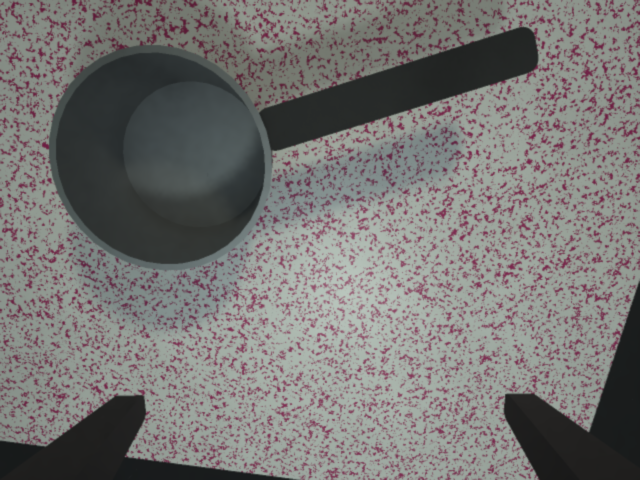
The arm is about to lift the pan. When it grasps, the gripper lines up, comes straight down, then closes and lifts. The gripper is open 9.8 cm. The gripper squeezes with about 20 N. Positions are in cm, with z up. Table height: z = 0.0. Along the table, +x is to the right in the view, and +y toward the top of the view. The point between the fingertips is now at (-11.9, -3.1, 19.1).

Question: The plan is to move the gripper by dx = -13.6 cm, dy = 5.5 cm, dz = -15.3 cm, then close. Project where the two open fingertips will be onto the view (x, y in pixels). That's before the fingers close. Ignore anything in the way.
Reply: (3, 162) and (172, 161)

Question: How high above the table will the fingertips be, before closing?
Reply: 3.8 cm

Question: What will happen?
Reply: It's held firmly, and lifts cleanly.
